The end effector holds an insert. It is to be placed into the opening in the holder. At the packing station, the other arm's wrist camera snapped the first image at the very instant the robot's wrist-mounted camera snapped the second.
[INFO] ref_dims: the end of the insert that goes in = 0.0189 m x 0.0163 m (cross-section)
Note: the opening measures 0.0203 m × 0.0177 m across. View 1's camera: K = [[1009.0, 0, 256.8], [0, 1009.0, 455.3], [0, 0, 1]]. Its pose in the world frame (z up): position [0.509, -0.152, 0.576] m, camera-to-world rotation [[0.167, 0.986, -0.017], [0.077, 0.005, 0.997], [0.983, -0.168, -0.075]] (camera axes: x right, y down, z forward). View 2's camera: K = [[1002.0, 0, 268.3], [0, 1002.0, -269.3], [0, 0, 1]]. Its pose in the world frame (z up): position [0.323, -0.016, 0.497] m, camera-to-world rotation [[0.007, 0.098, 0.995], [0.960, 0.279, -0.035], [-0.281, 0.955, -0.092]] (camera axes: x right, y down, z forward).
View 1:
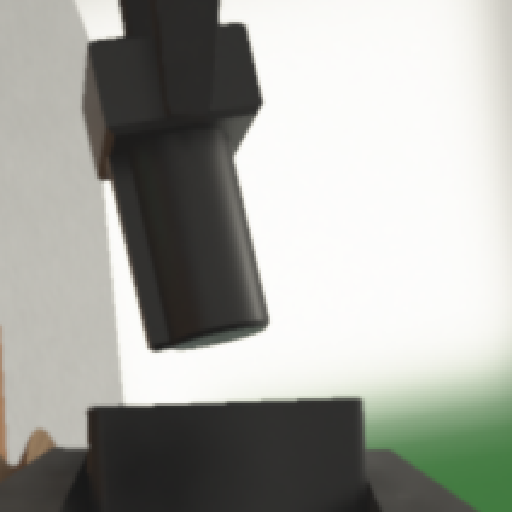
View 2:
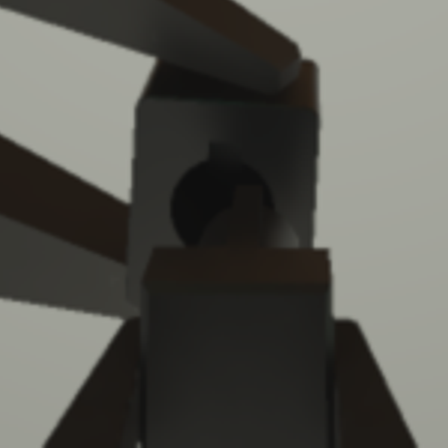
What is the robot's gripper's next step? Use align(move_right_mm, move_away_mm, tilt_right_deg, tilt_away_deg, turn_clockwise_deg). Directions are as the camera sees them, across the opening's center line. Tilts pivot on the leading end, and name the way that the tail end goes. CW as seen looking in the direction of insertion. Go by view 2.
align(-5.5, -1.1, 0, 10, 3)
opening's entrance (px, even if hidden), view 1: x=216, y=408
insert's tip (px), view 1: x=219, y=339
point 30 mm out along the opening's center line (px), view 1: x=207, y=201
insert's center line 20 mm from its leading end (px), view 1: x=190, y=209
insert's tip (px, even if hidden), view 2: x=249, y=256
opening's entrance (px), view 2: x=222, y=209
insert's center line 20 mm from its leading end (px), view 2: x=244, y=309
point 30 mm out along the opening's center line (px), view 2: x=202, y=317
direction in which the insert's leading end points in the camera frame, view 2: [0.02, 0.15, 0.99]
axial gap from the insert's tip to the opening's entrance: 10.6 mm
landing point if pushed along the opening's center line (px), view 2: x=253, y=221
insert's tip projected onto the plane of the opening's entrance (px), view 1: x=222, y=410
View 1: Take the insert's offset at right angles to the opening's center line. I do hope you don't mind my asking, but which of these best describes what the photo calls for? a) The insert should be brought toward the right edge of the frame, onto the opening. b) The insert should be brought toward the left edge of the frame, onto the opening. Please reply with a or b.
b
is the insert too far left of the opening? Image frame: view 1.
no
